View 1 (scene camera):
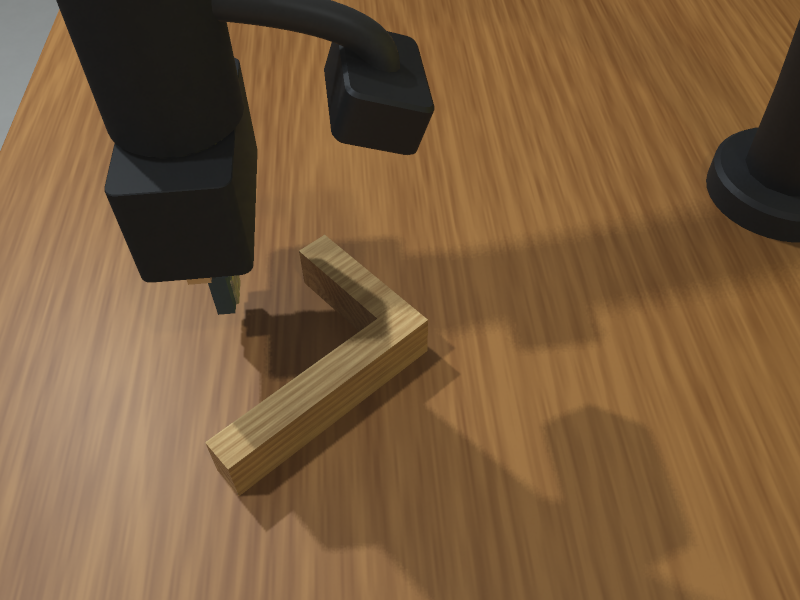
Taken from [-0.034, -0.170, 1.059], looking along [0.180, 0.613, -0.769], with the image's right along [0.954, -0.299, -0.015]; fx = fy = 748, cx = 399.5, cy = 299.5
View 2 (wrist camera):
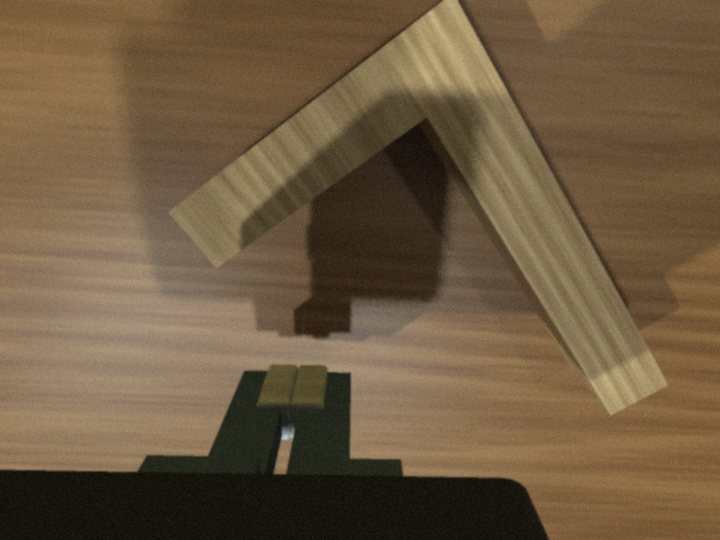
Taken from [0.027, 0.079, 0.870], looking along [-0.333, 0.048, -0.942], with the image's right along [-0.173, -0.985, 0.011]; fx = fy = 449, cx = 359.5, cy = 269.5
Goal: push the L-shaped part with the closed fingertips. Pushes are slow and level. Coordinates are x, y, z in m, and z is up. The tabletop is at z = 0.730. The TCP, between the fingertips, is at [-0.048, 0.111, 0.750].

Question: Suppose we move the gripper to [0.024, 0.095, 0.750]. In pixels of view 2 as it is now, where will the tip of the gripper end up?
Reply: [296, 132]

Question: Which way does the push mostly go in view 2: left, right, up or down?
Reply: up

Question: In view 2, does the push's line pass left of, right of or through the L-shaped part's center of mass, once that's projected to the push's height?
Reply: Left of it

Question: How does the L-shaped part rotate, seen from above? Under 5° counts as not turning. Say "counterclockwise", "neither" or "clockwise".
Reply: clockwise

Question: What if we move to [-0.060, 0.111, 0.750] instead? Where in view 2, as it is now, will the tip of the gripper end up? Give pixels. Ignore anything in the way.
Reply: [306, 410]
